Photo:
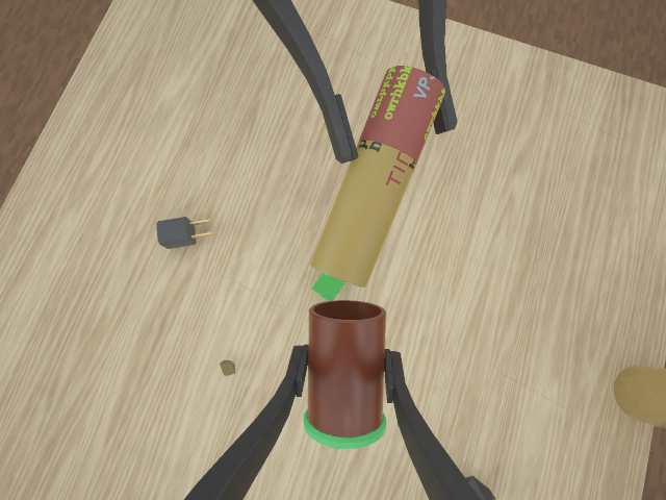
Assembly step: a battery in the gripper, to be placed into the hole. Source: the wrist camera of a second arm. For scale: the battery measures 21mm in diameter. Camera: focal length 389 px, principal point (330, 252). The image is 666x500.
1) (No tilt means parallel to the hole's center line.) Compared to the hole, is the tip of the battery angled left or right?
Left.

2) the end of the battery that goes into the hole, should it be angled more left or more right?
right

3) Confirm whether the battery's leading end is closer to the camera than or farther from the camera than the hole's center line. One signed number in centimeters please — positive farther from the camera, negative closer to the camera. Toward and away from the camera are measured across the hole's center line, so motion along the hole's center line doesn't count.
-0.19

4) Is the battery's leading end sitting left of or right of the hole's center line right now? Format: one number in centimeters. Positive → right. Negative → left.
-0.37

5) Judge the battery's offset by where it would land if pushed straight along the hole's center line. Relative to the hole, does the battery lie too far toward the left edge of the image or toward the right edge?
It lies too far toward the left edge.

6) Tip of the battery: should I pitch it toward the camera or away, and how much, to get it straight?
Away, 5°

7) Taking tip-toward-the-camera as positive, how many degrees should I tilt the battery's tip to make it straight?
-5 degrees
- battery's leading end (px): (337, 276)
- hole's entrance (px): (347, 309)
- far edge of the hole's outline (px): (347, 301)
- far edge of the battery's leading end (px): (337, 272)
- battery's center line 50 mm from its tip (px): (392, 138)
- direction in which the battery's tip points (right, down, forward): [-0.37, 0.93, 0.05]
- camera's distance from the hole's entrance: 13.9 cm
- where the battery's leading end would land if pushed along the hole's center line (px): (336, 310)
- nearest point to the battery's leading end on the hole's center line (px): (348, 275)
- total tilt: 21 deg
